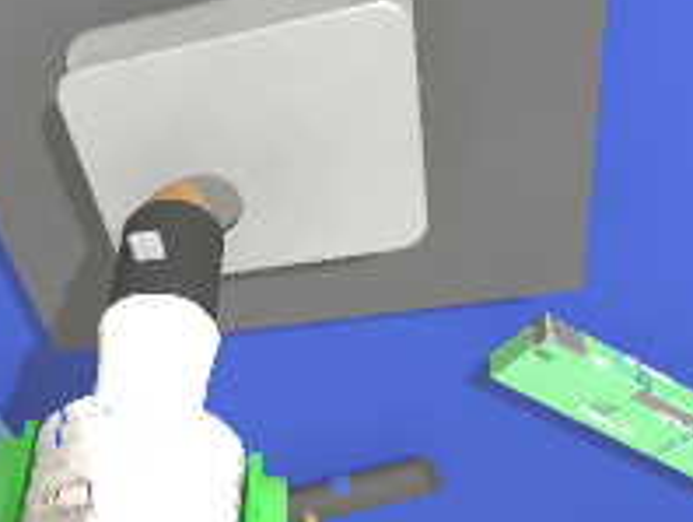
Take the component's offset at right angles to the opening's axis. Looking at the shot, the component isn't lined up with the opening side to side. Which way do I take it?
Right
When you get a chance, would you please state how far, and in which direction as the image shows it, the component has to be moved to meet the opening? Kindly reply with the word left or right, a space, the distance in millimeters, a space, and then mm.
right 4.7 mm
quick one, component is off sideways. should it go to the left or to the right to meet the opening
to the right
